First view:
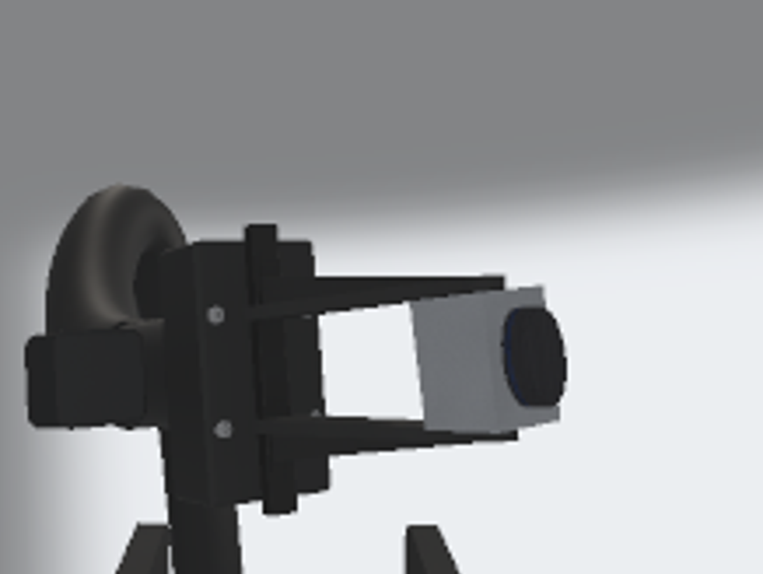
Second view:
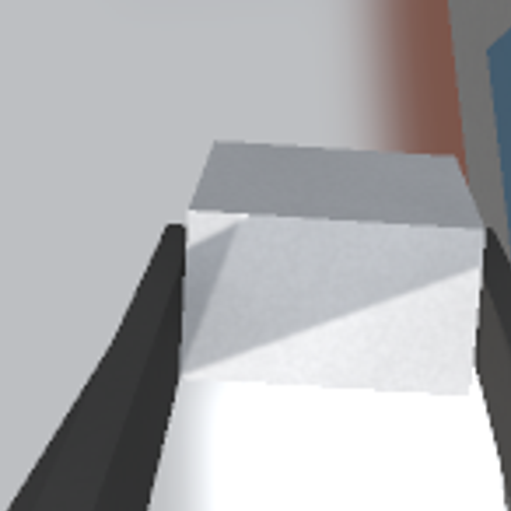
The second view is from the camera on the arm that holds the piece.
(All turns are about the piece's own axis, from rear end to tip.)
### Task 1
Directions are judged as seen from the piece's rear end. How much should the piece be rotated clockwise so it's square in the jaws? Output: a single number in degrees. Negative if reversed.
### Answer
-3
